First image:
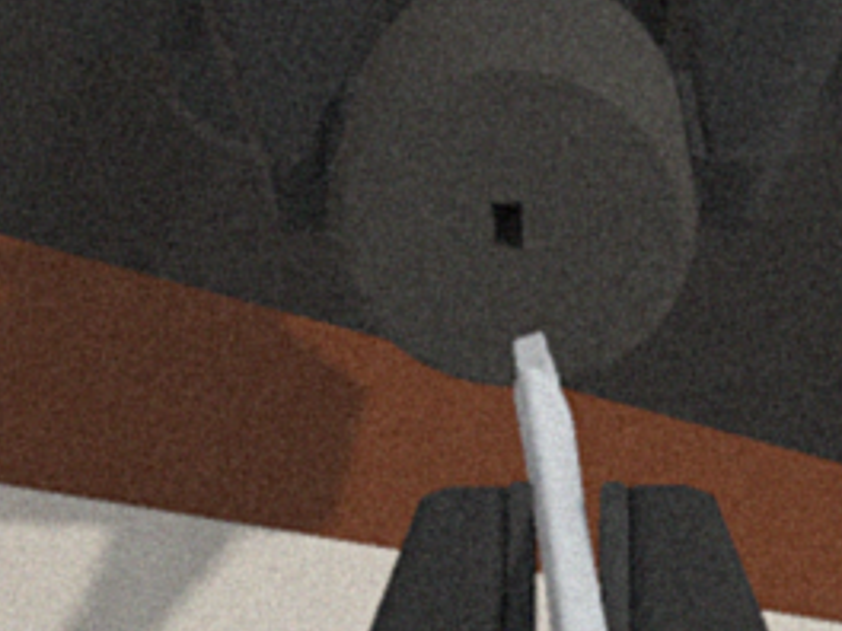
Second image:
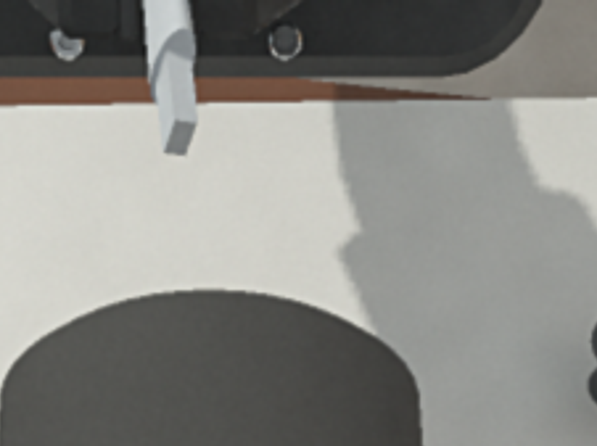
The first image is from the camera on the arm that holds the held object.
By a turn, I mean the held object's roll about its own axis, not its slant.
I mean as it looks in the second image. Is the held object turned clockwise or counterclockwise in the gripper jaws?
clockwise

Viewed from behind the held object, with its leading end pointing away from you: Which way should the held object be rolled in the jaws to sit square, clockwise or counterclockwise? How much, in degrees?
clockwise, 16.2 degrees

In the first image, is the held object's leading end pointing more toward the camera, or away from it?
away
